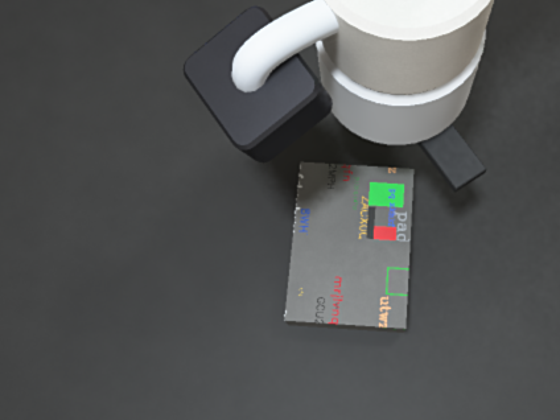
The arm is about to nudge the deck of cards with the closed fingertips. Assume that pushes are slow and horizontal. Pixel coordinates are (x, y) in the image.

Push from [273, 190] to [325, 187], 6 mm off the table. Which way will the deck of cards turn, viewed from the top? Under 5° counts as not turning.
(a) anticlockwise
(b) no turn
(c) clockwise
c
